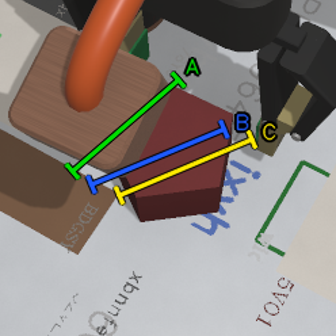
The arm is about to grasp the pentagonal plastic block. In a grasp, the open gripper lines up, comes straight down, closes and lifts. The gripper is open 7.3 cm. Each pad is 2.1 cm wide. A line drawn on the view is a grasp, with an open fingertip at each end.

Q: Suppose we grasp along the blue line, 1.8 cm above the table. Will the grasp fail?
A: Yes.
